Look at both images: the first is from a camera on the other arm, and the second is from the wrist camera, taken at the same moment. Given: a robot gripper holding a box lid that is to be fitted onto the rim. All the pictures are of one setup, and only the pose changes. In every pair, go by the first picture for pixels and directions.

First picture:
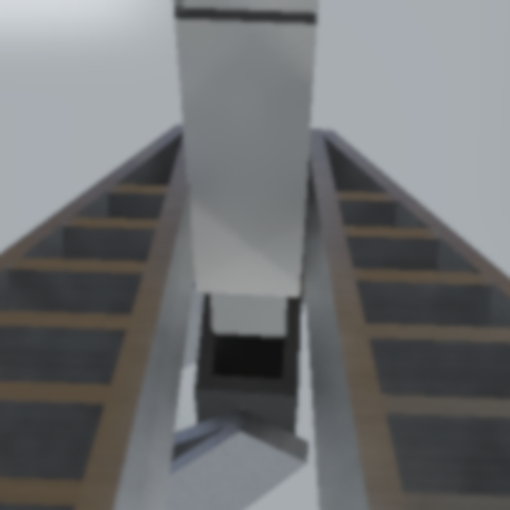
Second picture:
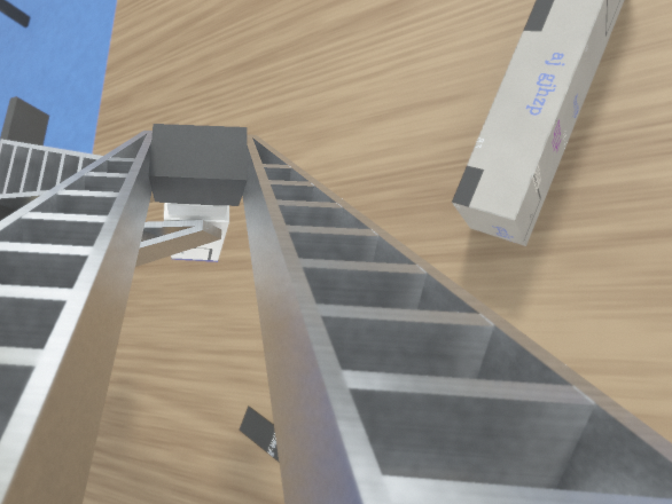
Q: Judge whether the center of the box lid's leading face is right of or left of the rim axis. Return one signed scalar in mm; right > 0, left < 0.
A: -0.2
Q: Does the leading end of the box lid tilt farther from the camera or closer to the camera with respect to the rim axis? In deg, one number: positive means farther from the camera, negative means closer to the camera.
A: 0
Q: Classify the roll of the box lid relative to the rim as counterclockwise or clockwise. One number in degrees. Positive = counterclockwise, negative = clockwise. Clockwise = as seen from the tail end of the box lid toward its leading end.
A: 0
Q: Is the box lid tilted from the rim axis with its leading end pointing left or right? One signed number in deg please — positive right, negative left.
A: 0

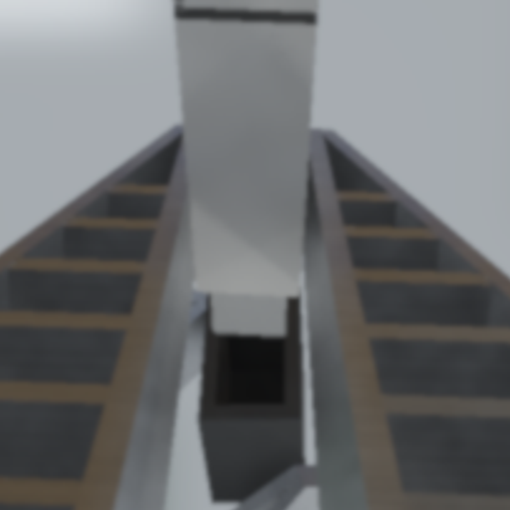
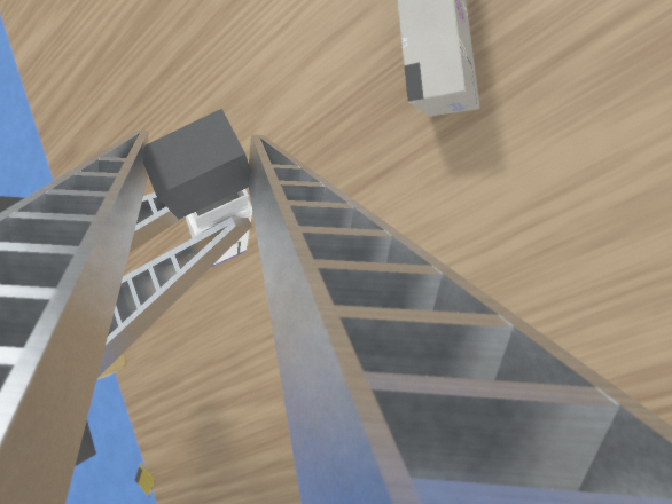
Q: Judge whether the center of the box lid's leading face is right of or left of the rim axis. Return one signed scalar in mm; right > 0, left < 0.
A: -0.2
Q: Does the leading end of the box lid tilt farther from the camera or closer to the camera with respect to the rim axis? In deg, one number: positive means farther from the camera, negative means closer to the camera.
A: 8
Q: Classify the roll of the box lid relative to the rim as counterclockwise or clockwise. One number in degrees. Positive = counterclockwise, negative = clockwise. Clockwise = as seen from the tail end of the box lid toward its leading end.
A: -2
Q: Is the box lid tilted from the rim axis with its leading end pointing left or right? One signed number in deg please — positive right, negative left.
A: -3
